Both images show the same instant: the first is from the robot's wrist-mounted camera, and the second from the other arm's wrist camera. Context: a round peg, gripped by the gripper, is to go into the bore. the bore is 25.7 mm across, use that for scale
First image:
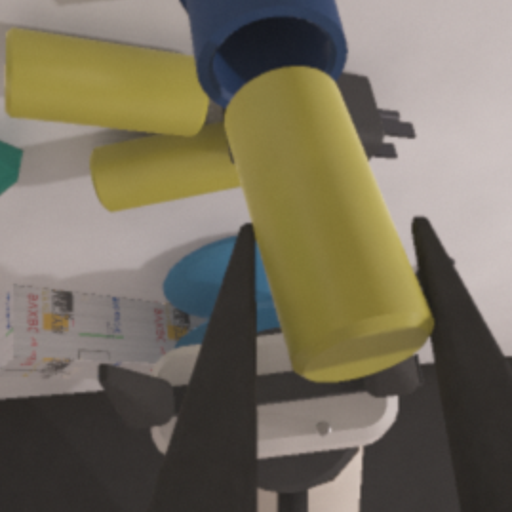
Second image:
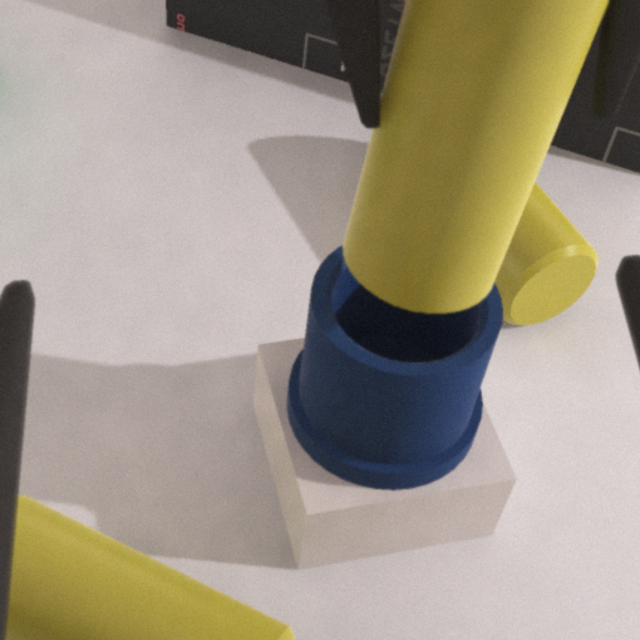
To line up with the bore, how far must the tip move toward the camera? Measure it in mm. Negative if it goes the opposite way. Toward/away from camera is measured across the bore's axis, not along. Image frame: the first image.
+1

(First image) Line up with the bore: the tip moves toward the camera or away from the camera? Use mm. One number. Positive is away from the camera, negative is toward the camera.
-1

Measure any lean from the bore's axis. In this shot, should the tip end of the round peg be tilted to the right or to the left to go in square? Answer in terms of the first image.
It should be tilted to the right.

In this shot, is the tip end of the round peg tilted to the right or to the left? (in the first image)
It's tilted to the left.

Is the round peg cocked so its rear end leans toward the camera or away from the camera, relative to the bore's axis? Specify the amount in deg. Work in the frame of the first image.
Toward, 4 degrees

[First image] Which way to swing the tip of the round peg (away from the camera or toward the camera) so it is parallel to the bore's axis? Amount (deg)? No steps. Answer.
Toward, 4 degrees

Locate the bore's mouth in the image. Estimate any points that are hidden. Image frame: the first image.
[272, 66]

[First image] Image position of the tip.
[280, 107]

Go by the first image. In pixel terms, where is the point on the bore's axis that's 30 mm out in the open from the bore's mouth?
[297, 183]

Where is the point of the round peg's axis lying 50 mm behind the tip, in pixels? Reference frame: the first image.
[352, 316]

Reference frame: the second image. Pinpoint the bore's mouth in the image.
[406, 299]

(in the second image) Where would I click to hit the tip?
[416, 265]

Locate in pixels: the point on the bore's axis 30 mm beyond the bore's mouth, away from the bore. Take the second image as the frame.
[437, 167]

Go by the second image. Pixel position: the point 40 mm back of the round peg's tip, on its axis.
[487, 51]

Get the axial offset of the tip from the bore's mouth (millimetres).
10 mm

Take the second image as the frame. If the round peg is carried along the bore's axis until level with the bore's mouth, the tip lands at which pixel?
[406, 306]

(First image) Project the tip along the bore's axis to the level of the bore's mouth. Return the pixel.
[273, 70]

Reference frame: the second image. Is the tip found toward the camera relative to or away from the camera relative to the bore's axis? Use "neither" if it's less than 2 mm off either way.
neither

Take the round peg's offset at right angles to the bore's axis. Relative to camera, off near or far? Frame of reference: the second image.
Near
